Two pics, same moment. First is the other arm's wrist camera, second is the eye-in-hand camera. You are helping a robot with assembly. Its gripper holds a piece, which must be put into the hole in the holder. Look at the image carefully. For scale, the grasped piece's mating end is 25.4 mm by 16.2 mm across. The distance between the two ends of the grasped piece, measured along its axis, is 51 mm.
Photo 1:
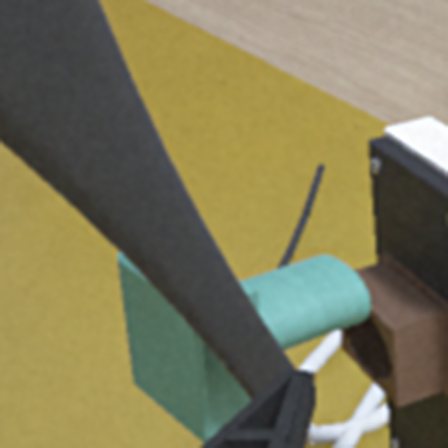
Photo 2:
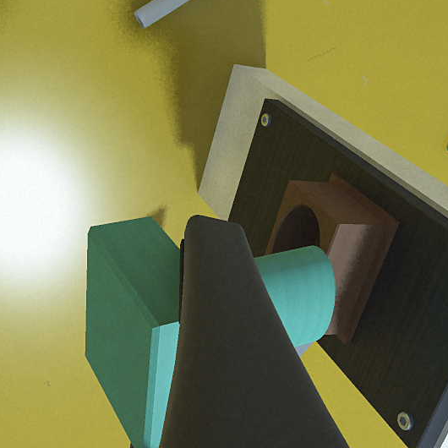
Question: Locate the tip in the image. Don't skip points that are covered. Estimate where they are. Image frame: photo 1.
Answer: (343, 286)
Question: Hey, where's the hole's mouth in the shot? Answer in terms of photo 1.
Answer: (365, 340)
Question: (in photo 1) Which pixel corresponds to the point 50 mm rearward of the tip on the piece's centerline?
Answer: (165, 350)
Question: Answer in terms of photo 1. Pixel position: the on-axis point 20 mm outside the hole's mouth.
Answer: (295, 364)
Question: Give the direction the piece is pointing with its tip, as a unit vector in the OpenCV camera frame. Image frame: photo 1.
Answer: [0.72, -0.30, 0.62]
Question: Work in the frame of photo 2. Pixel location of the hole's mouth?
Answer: (292, 256)
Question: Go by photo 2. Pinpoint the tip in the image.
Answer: (315, 293)
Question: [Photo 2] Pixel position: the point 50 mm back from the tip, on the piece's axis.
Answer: (118, 342)
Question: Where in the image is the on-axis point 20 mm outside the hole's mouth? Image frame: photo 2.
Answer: (226, 256)
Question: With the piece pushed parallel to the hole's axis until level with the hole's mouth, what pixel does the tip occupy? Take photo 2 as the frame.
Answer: (330, 292)
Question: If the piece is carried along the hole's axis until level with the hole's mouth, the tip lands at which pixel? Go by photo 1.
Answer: (359, 281)
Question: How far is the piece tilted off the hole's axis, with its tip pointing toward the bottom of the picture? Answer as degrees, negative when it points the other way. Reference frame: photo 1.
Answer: -2
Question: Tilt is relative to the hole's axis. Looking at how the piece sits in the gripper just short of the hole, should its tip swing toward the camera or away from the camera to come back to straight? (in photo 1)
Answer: Its tip should swing 11° toward the camera.
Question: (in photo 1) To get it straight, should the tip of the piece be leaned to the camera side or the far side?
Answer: Lean it 11° to the camera side.
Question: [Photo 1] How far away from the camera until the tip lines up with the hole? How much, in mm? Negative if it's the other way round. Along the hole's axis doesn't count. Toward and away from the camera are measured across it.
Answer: 9
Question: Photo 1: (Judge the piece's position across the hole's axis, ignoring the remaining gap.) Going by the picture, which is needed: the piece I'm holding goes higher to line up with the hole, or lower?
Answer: lower
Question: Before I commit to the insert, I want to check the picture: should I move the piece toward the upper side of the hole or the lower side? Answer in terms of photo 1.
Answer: Move it toward the lower side in the picture.
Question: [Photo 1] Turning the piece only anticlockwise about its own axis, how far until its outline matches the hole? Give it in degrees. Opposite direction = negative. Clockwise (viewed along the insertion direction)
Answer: 0
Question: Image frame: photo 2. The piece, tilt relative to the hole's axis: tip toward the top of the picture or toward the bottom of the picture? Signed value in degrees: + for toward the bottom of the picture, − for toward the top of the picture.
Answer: -11
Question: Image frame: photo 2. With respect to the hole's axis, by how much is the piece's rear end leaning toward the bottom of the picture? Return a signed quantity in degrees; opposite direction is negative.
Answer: 11
